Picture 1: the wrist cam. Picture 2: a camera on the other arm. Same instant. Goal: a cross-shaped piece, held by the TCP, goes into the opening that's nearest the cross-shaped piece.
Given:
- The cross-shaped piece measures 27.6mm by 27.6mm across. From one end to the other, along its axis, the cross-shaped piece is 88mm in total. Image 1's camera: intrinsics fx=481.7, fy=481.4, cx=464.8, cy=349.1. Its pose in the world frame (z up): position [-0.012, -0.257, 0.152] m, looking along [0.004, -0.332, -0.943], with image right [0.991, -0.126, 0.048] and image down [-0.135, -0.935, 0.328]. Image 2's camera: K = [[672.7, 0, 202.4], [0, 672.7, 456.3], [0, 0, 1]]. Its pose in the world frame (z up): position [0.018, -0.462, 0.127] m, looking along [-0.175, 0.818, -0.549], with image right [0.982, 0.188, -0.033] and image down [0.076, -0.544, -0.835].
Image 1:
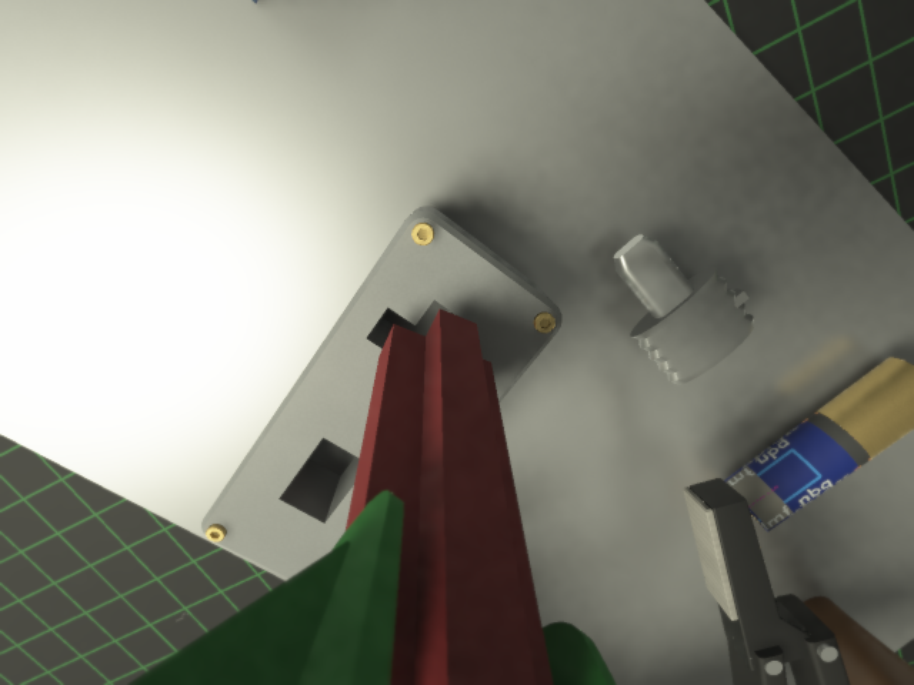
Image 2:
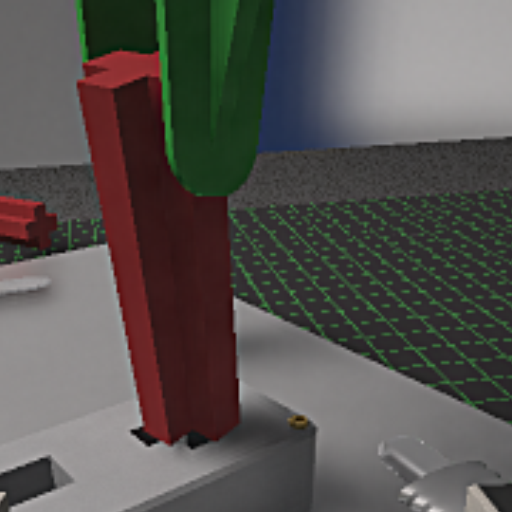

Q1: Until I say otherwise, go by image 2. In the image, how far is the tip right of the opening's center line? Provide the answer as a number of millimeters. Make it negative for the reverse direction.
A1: 3.7
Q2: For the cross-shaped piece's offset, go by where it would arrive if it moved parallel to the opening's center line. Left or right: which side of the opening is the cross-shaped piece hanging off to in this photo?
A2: right
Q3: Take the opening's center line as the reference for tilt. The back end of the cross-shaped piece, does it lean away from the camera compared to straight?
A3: No
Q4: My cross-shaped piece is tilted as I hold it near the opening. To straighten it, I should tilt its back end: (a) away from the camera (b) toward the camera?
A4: a
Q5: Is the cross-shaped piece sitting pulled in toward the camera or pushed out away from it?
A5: Pulled in toward the camera, 2.0 mm.
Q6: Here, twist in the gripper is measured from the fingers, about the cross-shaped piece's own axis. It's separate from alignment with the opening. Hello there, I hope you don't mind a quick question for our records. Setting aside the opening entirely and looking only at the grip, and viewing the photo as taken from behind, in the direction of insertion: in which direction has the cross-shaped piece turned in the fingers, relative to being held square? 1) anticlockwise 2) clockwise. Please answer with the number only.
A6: 1
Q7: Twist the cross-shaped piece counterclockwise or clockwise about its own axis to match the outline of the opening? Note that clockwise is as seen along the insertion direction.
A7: clockwise
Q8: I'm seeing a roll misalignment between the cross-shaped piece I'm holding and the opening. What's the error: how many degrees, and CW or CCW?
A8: 11° CCW
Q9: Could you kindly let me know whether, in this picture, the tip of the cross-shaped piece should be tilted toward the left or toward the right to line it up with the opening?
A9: The tip should be tilted toward the left.
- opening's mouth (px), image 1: (420,351)
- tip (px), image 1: (435,359)
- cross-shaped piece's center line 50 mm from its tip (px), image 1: (436,509)
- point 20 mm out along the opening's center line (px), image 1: (416,380)
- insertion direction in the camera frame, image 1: [-0.05, -0.33, 0.94]
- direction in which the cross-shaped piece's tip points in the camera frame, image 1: [-0.05, -0.50, 0.86]
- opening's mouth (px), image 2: (179,423)
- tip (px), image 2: (192,412)
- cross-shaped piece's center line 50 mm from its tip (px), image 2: (171,247)
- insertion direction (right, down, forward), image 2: [0.03, 0.84, 0.55]
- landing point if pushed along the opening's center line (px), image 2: (192,425)
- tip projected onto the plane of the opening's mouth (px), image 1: (435,353)
